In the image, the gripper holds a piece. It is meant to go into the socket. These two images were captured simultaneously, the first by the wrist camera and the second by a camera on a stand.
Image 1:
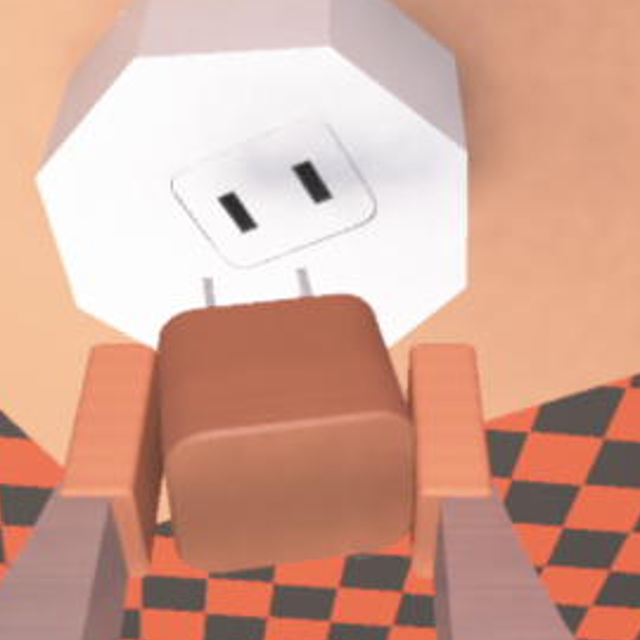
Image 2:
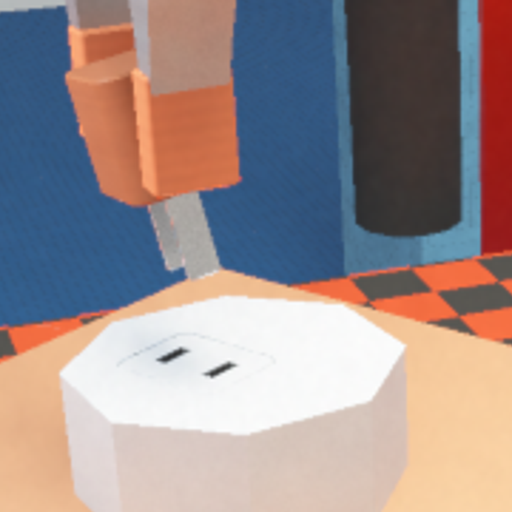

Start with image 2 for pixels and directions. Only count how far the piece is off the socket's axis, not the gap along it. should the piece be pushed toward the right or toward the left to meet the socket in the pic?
toward the left
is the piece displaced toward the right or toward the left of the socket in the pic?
toward the right
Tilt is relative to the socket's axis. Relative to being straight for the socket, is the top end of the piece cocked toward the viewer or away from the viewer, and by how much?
Away from the viewer, 6°
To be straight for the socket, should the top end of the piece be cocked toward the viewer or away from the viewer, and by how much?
Toward the viewer, 6°
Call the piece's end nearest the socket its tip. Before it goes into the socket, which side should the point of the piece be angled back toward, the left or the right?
It should be angled back toward the left.
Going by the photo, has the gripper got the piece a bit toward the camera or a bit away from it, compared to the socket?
A bit toward the camera, 1.6 mm.
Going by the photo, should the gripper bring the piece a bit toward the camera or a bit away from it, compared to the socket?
A bit away from the camera, 1.6 mm.
